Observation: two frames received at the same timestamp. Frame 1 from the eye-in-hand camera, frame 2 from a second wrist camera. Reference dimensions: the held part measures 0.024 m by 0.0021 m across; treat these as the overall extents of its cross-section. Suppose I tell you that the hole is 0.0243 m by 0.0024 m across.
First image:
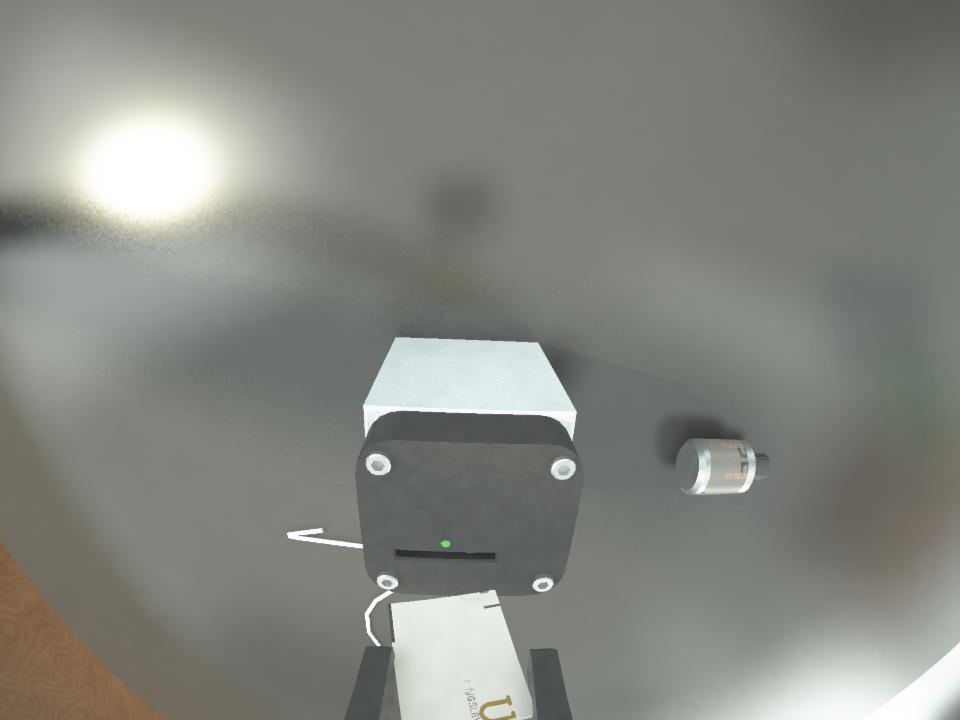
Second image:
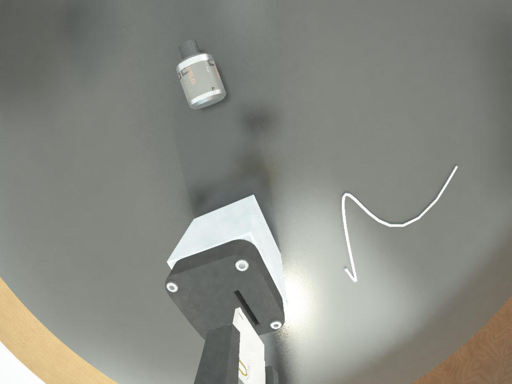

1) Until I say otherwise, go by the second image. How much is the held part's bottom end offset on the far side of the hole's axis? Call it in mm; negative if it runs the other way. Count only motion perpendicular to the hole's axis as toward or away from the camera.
-0.3

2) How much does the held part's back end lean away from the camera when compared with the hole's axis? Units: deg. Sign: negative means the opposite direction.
-10.9

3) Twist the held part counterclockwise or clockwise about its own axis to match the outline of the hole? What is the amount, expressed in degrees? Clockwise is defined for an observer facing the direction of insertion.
clockwise, 3.0°

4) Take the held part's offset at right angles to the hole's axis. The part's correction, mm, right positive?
-2.0 mm
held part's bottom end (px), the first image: (442, 599)
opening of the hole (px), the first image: (445, 556)
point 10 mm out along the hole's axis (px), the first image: (444, 586)
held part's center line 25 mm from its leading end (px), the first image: (463, 696)
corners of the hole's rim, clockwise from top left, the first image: (395, 551), (496, 554), (495, 561), (395, 558)
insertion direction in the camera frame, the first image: [-0.04, -0.32, 0.95]
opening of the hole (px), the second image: (247, 309)
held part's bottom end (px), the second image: (250, 328)
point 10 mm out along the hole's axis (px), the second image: (246, 324)
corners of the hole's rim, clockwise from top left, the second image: (233, 292), (238, 290), (259, 324), (255, 325)
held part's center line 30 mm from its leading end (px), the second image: (247, 378)
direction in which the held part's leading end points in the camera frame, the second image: [0.02, -0.09, 1.00]
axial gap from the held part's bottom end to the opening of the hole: 12.5 mm
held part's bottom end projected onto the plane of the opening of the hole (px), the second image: (251, 309)
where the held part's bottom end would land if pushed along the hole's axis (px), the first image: (443, 562)

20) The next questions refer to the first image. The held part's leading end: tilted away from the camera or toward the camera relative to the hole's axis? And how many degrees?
toward, 3.8°

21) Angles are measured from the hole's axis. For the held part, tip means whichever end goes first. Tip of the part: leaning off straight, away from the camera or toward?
Toward
